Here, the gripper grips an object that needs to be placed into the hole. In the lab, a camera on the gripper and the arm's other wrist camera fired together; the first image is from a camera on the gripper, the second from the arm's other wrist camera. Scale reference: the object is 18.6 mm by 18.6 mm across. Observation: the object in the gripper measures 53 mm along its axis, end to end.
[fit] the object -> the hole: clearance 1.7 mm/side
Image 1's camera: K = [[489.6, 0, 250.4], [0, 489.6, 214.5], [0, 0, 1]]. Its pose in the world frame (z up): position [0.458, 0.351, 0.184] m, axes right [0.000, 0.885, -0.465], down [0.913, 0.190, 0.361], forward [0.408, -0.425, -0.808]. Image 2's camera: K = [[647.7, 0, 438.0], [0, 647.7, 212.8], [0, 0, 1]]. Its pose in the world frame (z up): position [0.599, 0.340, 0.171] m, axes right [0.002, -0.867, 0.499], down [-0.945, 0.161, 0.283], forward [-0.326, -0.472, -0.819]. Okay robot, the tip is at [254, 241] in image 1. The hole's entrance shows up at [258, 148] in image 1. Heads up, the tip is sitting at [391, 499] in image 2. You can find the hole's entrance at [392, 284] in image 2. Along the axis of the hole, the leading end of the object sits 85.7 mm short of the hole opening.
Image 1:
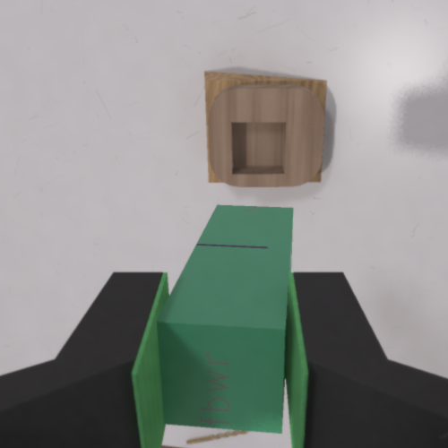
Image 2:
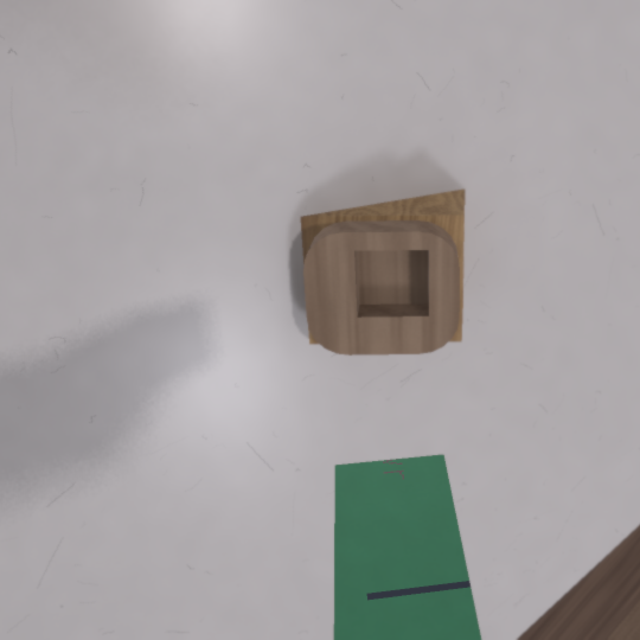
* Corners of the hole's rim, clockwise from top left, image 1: [231, 122], [286, 122], [284, 174], [232, 174]
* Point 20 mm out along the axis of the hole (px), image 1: [259, 163]
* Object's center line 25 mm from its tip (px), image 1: [242, 289]
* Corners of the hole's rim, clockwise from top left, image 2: [354, 250], [428, 250], [429, 316], [357, 317]
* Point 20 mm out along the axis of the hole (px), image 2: [390, 315]
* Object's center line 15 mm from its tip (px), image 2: [398, 576]
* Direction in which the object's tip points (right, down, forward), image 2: [-0.14, -0.39, 0.91]
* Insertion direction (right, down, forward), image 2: [-0.03, -0.33, 0.94]
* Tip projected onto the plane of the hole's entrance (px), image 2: [401, 288]
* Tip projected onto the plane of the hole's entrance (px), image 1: [252, 145]

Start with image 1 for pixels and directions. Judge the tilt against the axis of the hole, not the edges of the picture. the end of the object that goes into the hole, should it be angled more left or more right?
left

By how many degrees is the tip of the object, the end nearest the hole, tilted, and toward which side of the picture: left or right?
6° to the right

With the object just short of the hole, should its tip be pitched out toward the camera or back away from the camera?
Out toward the camera

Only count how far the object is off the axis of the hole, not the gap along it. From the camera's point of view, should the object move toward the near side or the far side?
Toward the far side.

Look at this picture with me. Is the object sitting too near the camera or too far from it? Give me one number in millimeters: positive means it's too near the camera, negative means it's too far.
+1.5 mm

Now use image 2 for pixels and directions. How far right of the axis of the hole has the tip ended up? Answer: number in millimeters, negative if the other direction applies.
2.7
